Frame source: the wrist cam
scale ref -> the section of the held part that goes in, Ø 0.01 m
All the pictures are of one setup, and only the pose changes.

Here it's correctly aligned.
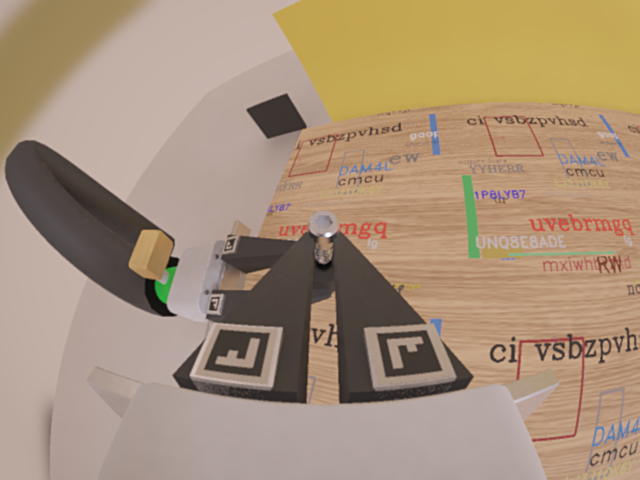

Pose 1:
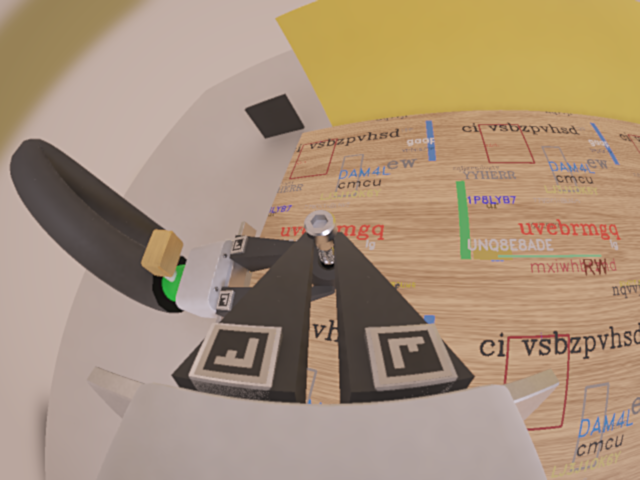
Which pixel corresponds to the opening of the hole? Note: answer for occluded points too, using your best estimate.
(328, 260)

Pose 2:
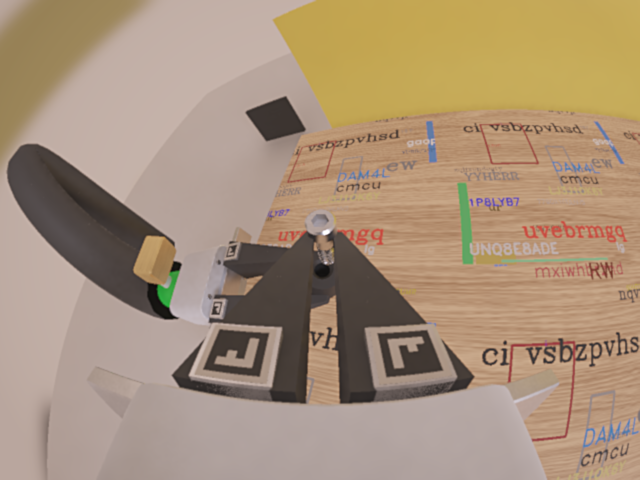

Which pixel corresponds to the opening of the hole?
(322, 268)

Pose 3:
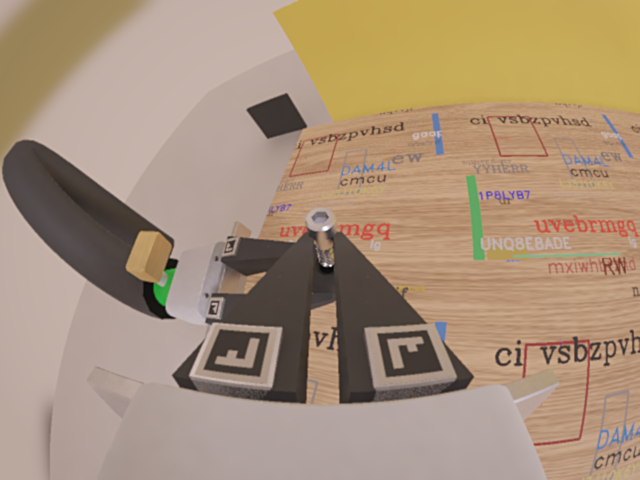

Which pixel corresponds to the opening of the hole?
(327, 264)
